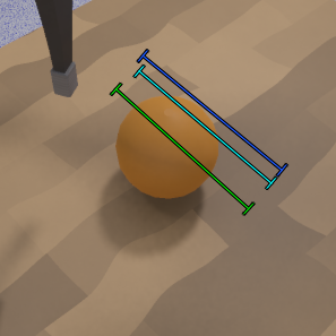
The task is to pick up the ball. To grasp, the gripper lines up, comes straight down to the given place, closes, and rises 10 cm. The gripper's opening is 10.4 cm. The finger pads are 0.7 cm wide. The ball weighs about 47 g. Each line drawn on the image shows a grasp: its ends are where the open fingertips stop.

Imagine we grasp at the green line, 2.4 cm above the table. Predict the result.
It's held firmly, and lifts cleanly.
